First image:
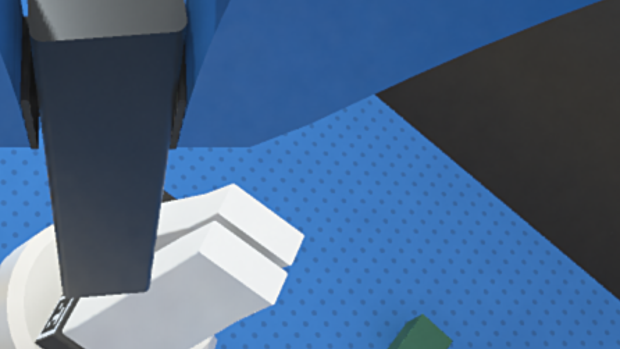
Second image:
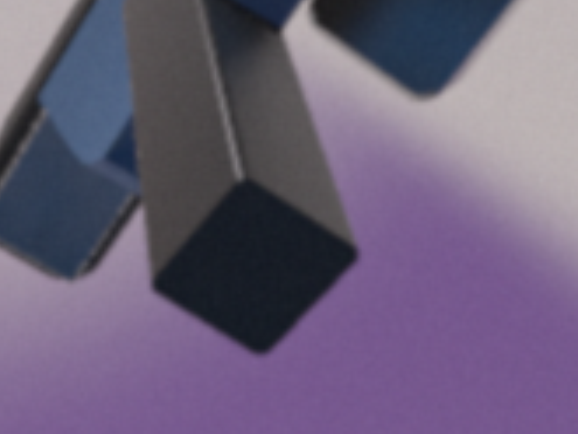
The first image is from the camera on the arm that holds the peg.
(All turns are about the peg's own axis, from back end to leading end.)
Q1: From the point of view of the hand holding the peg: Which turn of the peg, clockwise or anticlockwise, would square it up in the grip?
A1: Clockwise

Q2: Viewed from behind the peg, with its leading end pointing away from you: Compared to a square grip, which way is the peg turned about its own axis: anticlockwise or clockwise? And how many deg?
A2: Anticlockwise, 5°

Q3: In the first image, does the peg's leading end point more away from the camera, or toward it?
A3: Away

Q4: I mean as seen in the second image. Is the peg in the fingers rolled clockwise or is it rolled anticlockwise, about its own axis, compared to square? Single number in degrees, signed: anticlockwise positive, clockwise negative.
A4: -5
